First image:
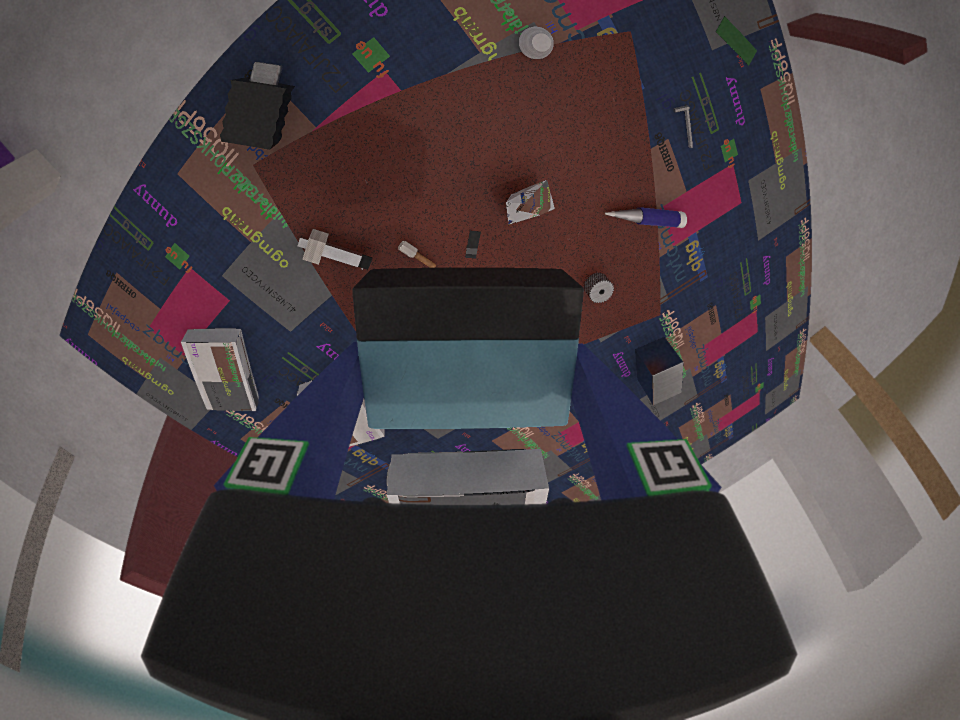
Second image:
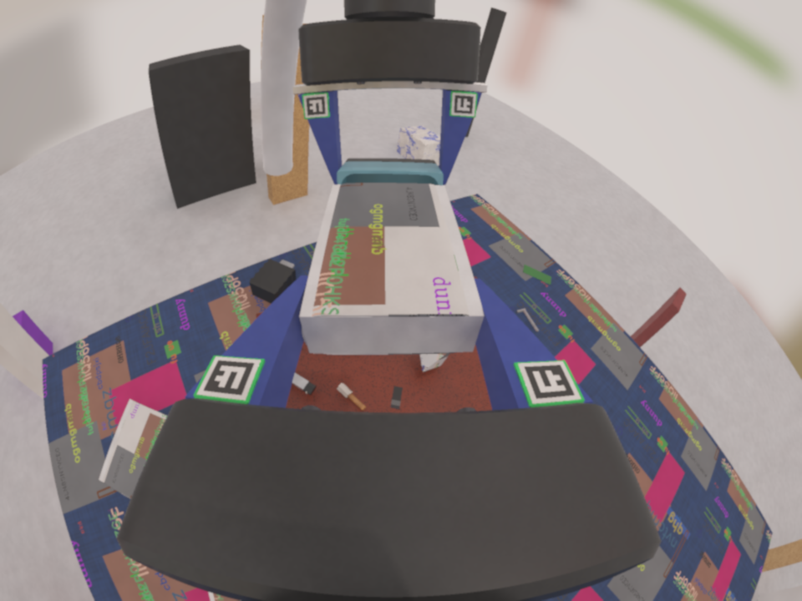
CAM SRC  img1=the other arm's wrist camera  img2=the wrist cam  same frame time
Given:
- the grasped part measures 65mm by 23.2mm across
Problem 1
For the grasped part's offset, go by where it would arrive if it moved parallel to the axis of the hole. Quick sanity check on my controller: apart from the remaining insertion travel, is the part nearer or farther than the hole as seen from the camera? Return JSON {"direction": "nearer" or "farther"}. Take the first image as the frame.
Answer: {"direction": "nearer"}
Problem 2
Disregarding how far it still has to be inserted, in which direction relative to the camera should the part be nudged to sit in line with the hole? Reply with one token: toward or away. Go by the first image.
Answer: away
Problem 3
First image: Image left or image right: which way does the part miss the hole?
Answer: Image left
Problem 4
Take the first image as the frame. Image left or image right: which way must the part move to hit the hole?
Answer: Image right
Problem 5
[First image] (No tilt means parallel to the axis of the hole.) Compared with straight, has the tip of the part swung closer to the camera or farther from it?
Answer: closer
